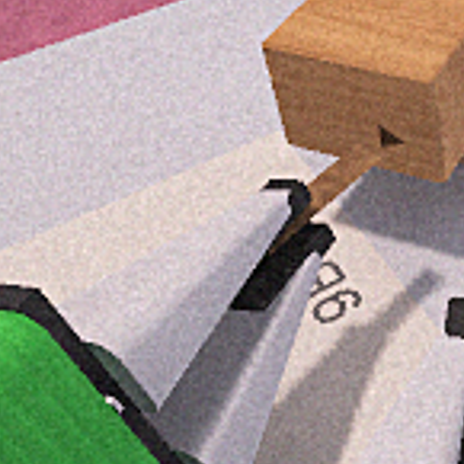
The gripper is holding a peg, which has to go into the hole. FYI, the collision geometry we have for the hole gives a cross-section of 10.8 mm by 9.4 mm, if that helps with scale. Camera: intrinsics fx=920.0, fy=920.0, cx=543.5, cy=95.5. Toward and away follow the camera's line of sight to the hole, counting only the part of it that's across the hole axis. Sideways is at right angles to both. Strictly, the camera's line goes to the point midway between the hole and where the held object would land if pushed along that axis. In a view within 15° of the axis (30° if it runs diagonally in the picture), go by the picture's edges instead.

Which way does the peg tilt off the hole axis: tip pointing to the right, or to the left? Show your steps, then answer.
Tip at (369, 155)
30 mm back along its center line: (300, 214)
If it were straight, that would be at (320, 220)
The difference has a component of 19.4 px to the left
At about 3.39 px/mm, that's 19.4 / 3.39 = 5.7 mm
Its back end leans asin(5.7 / 30) = 11° that way, so its tip points to the right
Answer: right
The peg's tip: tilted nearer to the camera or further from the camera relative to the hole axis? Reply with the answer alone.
nearer
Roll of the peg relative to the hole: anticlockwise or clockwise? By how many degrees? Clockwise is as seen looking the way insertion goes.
Unclear from this view: probably between 11° anticlockwise and 50° anticlockwise. I'd look again from closer, or from another side.
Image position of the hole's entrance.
(388, 138)
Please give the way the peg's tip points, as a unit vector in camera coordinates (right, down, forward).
[0.57, -0.55, 0.61]
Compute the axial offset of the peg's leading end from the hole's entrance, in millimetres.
9.4
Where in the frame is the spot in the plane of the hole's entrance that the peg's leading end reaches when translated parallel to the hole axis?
(383, 137)
